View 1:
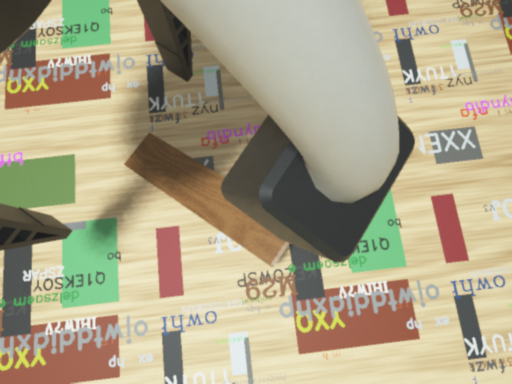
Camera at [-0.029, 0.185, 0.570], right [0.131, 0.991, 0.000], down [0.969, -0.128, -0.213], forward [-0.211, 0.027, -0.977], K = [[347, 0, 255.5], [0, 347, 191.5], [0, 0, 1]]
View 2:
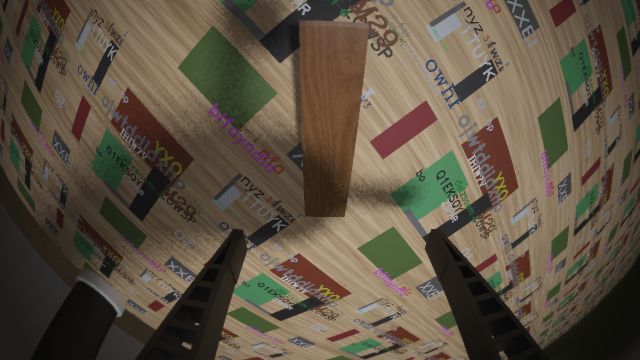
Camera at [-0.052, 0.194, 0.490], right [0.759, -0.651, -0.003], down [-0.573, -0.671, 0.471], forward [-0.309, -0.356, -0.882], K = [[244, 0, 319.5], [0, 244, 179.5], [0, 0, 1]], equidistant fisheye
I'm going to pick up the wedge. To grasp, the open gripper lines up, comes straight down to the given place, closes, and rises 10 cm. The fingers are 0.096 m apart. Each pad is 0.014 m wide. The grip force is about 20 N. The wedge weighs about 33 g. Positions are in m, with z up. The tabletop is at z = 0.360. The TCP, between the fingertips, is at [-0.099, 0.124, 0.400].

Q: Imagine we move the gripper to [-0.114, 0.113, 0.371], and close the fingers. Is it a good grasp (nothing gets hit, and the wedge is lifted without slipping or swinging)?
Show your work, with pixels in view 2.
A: Open fingertips: [255, 230] and [401, 231]
Their height above the table: 0.011 m
Way in: clear.
Between the pads: nothing. They close 0.008 m short of it.
Answer: No.

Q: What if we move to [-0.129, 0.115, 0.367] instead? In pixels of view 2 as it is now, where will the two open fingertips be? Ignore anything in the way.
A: [240, 235] and [380, 237]

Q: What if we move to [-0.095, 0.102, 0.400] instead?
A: [281, 259] and [448, 254]
